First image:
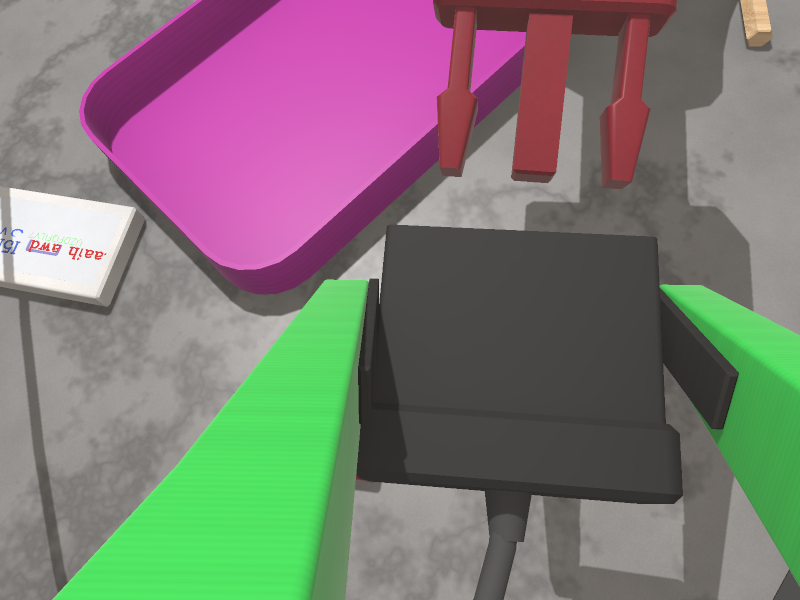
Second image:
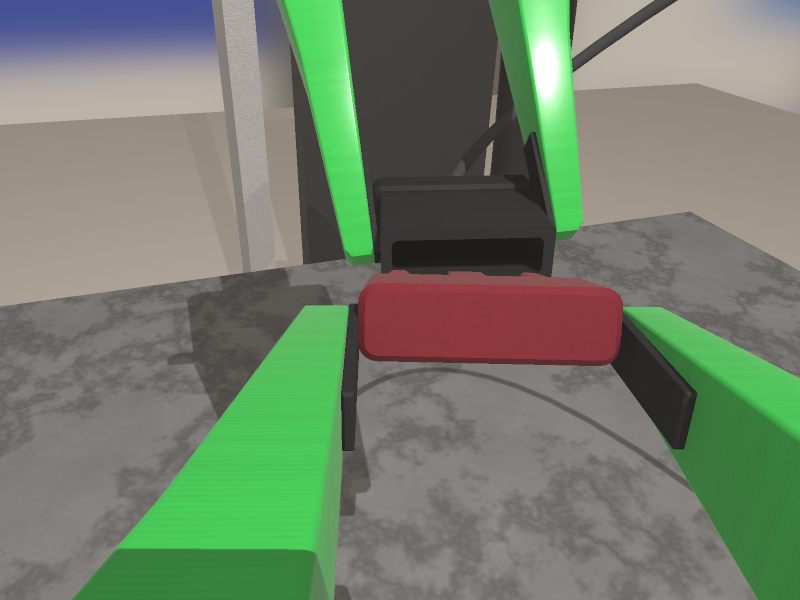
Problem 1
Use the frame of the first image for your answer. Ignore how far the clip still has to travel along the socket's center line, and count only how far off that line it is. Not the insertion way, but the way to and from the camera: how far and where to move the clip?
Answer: 1.8 mm closer to the camera
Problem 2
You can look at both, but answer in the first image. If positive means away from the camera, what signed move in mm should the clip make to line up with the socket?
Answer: -1.8 mm
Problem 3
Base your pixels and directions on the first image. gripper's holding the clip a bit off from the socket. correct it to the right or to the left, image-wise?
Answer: to the left
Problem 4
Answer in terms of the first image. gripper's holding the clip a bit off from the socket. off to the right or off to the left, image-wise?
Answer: to the right
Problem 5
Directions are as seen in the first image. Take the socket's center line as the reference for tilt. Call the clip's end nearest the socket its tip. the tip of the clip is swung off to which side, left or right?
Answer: left
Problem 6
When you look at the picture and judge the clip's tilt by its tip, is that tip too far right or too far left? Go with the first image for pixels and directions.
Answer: The tip is too far left.
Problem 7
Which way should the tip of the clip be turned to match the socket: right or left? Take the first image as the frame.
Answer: Right
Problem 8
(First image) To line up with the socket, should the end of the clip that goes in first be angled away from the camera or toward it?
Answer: toward
